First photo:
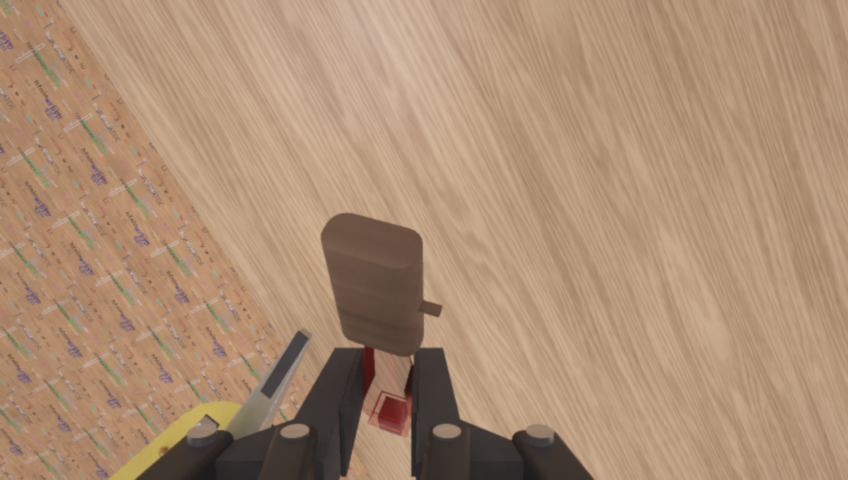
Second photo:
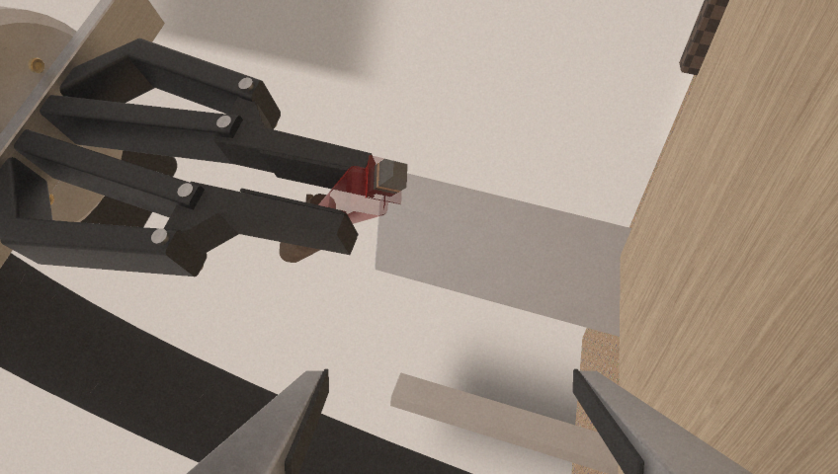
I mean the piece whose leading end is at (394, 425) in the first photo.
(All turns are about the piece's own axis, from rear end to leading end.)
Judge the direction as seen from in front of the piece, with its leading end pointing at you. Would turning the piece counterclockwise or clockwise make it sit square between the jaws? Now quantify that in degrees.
clockwise, 19.3°
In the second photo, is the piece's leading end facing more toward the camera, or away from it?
toward
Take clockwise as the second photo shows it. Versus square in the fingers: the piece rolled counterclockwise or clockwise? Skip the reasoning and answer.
counterclockwise
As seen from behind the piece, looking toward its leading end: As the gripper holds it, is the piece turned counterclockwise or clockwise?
clockwise
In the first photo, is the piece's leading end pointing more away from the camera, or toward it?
away
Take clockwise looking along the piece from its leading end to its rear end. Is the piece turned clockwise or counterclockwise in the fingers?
counterclockwise
